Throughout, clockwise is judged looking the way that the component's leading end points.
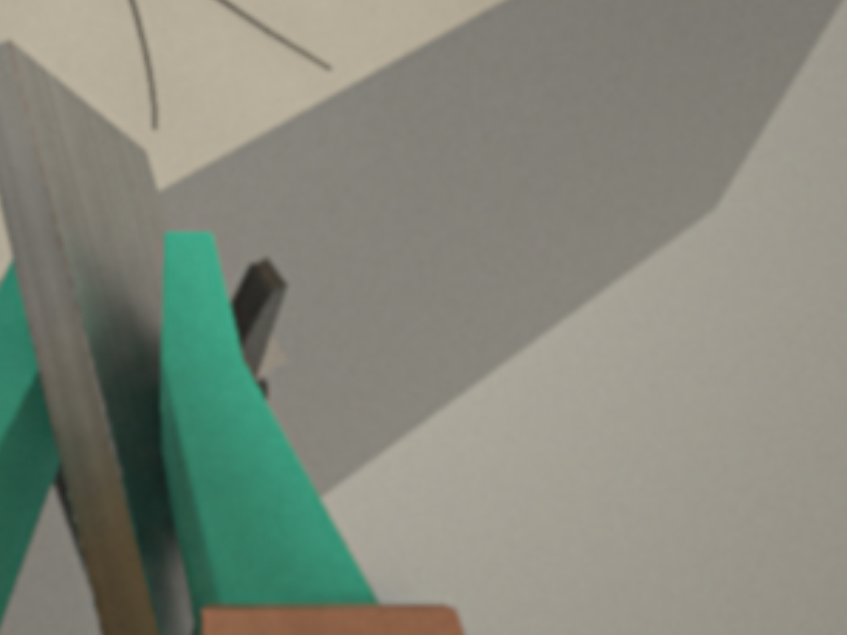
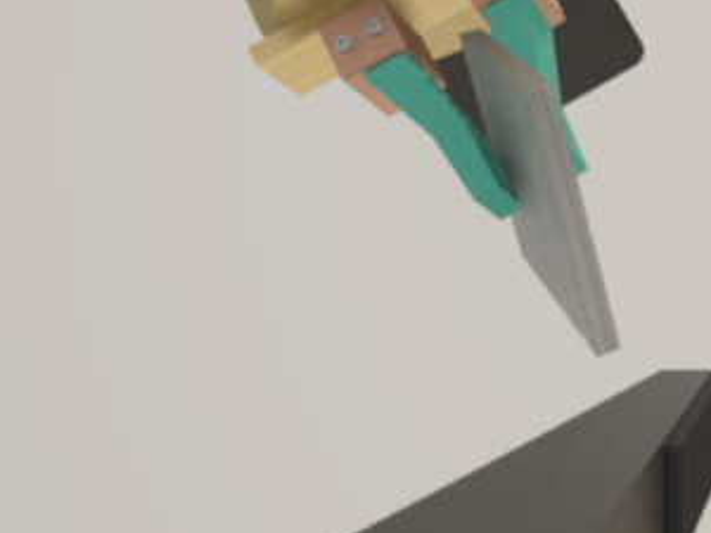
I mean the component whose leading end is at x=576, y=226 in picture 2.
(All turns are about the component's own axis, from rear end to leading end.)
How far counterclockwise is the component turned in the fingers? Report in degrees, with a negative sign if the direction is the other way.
17.5
